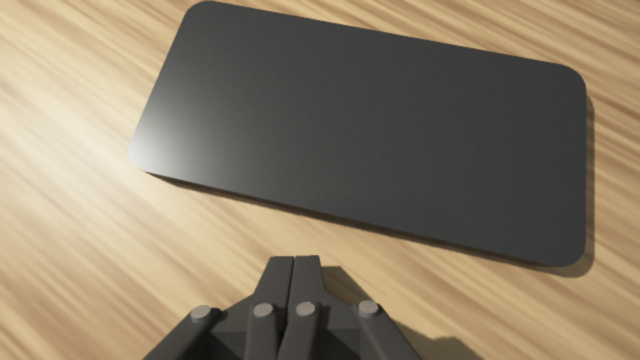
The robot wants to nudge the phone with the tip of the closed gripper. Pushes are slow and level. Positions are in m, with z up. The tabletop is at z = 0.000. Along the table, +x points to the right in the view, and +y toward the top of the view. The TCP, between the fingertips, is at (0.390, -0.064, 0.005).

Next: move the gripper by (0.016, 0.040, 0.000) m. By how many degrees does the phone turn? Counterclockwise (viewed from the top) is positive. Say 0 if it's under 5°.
0
